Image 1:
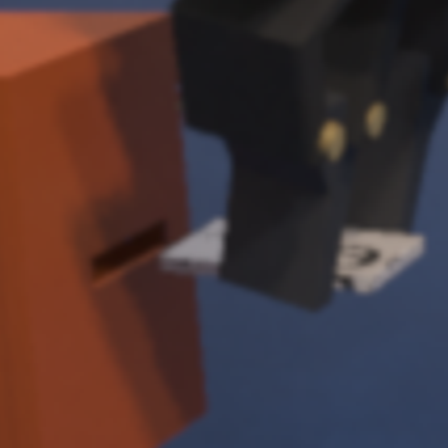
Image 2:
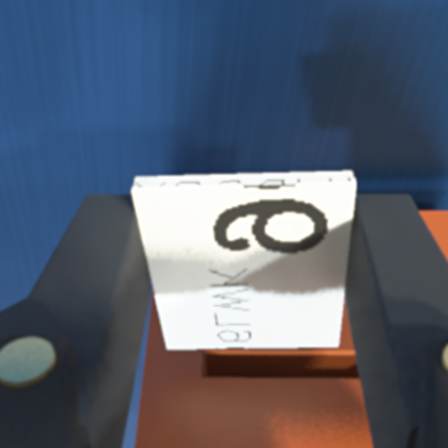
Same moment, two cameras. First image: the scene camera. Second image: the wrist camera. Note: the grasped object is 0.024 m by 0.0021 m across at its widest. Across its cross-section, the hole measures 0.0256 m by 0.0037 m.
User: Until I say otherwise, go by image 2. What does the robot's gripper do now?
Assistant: Swing the grasped object's back end 2° to the right and 3° toward the viewer, pivoting on its leading end. Shift the grasped object 6 mm to the right and 1 mm away from the viewer. Then push it straight in.
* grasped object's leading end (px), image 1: x=189, y=243
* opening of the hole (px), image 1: x=130, y=252
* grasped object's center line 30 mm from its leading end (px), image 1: x=385, y=262
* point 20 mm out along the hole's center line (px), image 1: x=255, y=258
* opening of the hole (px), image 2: x=290, y=364
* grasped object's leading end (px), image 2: x=252, y=342
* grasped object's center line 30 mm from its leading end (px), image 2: x=243, y=192
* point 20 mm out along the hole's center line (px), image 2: x=297, y=289
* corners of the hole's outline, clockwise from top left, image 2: x=205, y=352, x=374, y=353, x=377, y=376, x=204, y=375
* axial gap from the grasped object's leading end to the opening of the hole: 7 mm
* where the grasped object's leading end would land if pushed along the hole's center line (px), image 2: x=251, y=365
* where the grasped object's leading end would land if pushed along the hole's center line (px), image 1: x=146, y=241

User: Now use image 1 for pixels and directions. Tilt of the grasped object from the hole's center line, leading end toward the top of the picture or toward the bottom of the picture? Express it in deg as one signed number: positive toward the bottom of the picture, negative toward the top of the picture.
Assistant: -2

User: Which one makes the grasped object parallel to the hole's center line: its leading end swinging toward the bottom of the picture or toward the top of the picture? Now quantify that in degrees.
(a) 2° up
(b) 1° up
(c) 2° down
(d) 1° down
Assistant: c
